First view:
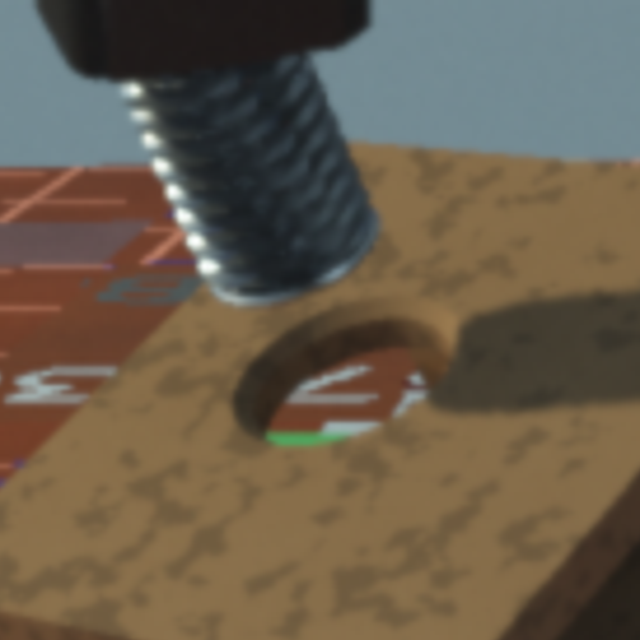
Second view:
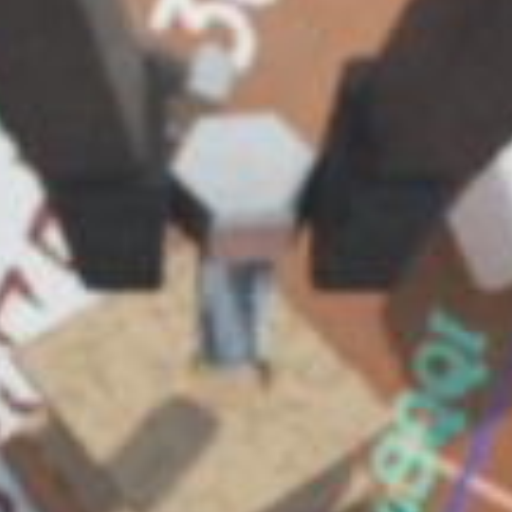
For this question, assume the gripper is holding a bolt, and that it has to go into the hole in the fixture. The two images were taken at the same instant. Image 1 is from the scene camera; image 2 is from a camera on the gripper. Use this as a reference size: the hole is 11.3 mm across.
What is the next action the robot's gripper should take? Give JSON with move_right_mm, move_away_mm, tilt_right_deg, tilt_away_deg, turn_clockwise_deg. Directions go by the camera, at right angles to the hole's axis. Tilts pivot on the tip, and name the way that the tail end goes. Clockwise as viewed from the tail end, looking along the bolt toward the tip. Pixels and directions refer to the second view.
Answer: {"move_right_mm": 0.1, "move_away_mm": 0.0, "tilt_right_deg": 0, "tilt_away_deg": 1, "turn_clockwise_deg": 0}
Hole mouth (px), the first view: (345, 368)
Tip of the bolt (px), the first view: (295, 257)
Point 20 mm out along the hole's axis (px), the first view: (209, 64)
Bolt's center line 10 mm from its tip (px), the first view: (228, 103)
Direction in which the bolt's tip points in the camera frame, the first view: [0.37, 0.82, 0.44]
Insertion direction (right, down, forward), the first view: [0.38, 0.82, 0.44]
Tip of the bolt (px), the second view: (228, 344)
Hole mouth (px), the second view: (226, 376)
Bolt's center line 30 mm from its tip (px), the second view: (241, 192)
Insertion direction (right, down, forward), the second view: [0.00, 0.48, 0.88]
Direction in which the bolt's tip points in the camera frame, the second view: [0.00, 0.47, 0.88]
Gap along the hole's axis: 7.5 mm
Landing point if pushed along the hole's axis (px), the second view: (225, 375)
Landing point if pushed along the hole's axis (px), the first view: (345, 369)
